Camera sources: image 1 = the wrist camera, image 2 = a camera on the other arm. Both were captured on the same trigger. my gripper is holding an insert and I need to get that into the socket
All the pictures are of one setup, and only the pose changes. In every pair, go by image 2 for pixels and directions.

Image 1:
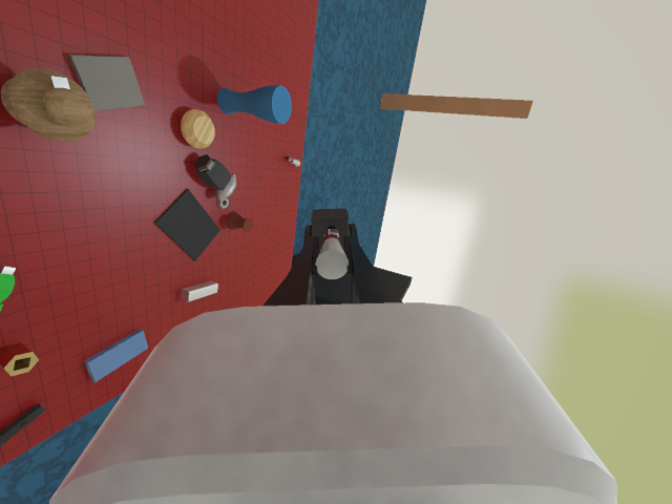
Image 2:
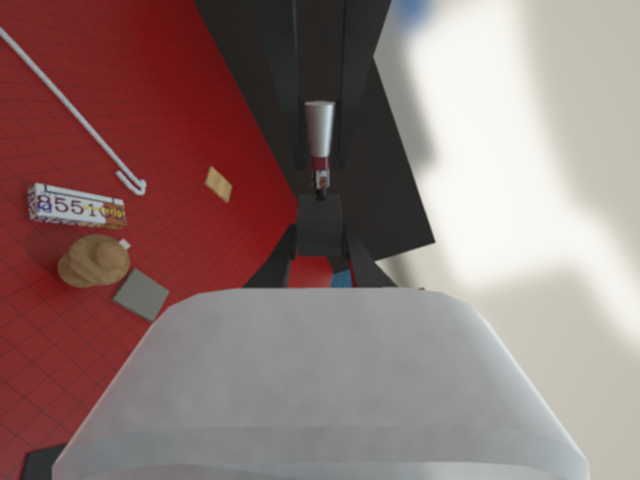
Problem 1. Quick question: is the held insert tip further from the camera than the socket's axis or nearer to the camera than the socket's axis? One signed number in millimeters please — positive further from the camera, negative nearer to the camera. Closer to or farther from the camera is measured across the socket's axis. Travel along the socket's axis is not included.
0
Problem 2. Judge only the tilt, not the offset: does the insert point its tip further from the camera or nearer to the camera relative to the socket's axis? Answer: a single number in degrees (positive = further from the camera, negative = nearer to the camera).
0.0

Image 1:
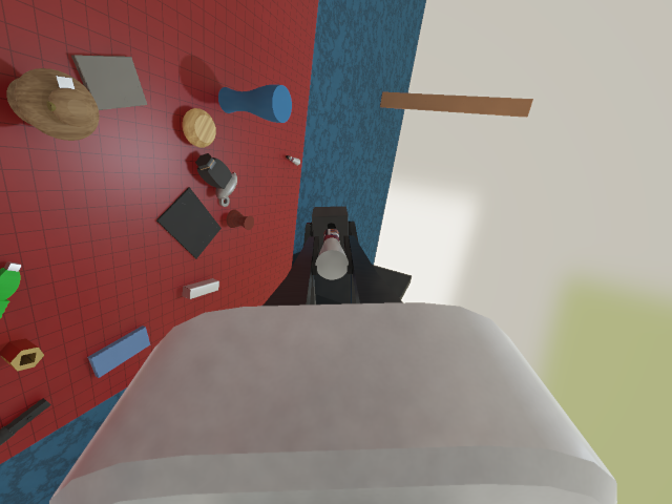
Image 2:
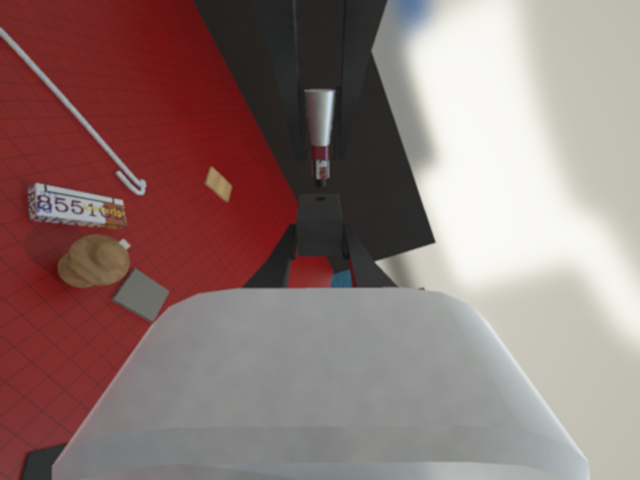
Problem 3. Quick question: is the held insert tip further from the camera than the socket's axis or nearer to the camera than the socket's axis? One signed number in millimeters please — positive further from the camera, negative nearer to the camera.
0
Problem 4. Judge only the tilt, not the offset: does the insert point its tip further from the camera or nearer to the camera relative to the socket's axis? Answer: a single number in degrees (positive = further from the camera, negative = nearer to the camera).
0.0
